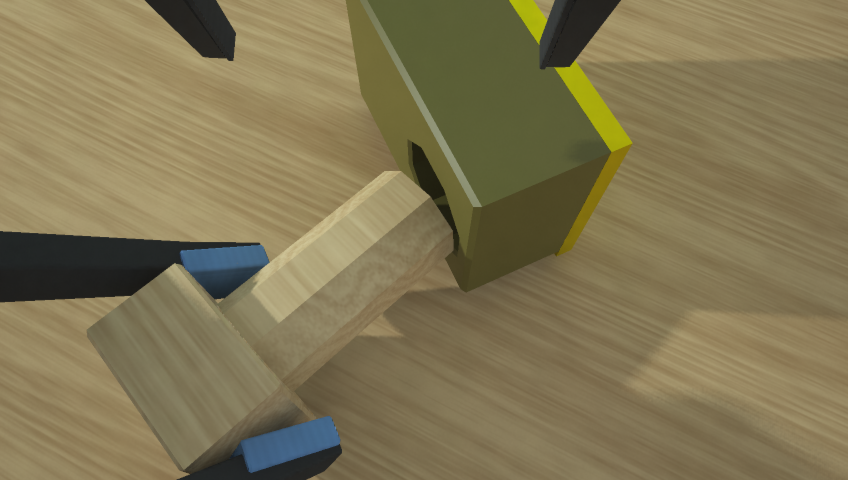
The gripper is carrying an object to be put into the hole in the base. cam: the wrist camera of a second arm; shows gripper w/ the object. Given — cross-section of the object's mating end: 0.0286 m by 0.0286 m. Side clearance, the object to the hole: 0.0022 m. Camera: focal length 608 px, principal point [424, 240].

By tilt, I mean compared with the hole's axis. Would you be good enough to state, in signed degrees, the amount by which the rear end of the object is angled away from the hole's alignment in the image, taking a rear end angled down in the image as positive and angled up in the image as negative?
+16°
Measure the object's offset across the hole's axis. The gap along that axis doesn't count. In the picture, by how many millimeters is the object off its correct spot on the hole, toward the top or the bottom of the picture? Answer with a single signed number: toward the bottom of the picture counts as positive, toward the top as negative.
+1.9 mm
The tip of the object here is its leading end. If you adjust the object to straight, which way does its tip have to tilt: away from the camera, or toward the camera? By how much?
Toward the camera, 9 degrees
